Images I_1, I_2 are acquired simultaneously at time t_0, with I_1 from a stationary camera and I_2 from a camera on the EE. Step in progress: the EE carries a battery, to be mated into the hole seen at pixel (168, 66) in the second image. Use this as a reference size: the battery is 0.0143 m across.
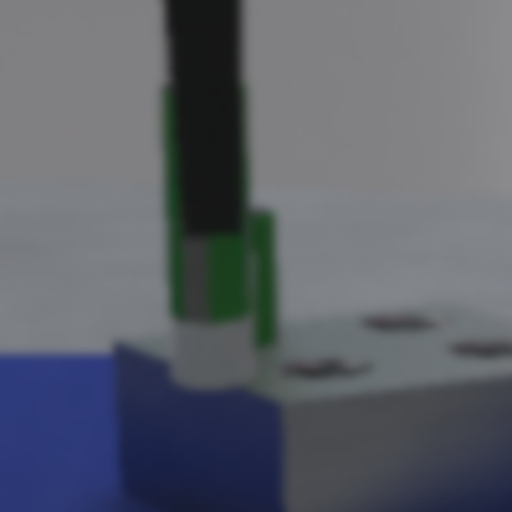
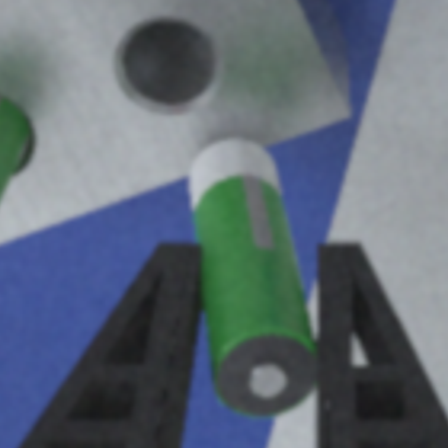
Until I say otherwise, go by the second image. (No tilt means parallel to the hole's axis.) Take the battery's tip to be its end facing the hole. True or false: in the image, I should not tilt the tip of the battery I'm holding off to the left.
True
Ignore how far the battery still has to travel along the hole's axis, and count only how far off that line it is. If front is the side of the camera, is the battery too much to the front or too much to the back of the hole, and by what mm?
Too much to the back, 17.1 mm.
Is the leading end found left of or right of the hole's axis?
right
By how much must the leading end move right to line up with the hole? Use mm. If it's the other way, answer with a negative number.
-13.7
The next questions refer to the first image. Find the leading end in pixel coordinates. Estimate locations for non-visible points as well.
(213, 376)
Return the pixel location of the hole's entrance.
(324, 368)
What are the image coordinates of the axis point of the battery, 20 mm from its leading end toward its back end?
(209, 262)
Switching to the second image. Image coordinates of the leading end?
(232, 175)
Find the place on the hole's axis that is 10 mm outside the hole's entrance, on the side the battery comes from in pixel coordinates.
(160, 95)
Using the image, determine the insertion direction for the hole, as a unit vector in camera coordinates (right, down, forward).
[0.00, -0.38, 0.93]
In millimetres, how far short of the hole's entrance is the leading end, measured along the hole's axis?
1.2 mm
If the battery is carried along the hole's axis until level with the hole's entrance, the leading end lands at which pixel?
(233, 172)
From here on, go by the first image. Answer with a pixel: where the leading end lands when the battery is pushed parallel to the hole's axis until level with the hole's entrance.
(213, 383)
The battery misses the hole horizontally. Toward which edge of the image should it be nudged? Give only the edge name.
right
